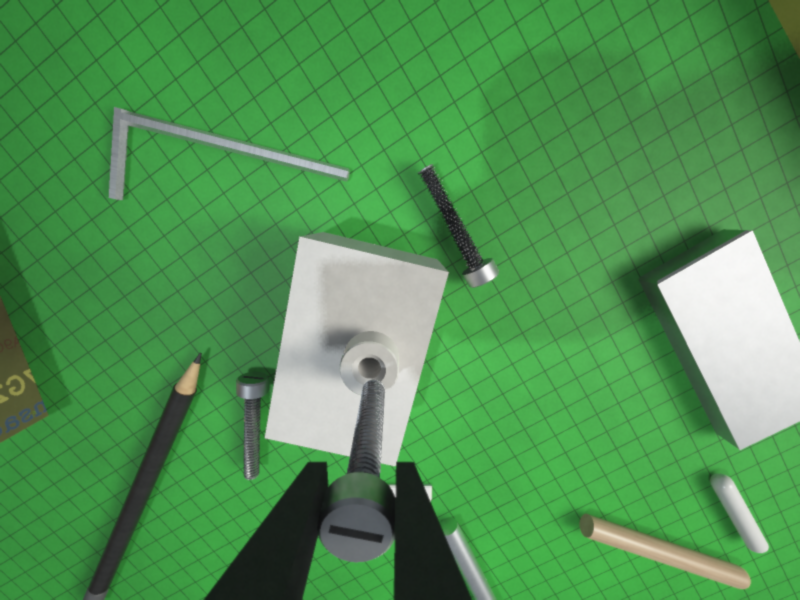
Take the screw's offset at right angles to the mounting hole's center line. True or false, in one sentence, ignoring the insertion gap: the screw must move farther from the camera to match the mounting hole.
False, it must not move farther from the camera.
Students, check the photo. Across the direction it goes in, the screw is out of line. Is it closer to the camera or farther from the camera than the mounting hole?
Farther
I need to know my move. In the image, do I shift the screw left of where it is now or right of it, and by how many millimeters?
Left of it, 2.1 mm
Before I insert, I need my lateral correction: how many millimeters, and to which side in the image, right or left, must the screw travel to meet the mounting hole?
2.1 mm, left
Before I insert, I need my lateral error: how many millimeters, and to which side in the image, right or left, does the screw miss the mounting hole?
2.1 mm, right
